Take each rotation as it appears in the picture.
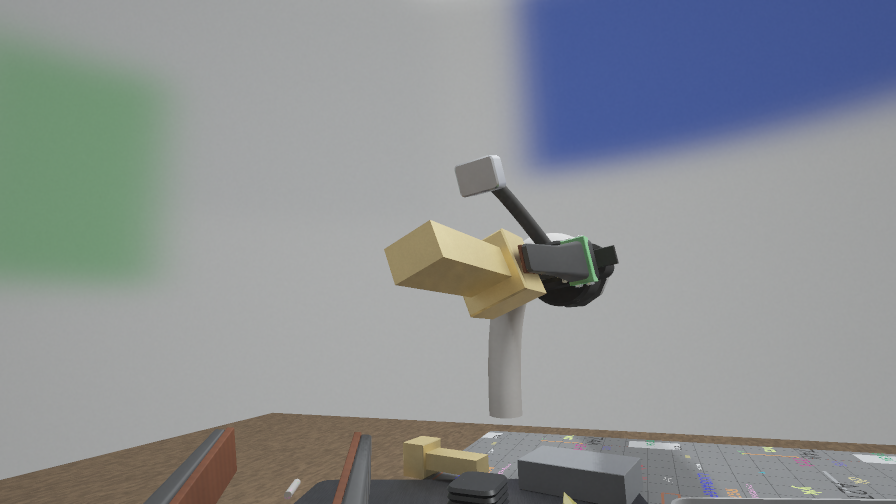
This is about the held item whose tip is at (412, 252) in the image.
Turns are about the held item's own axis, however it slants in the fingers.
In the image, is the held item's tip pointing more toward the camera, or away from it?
toward
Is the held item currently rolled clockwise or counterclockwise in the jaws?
counterclockwise
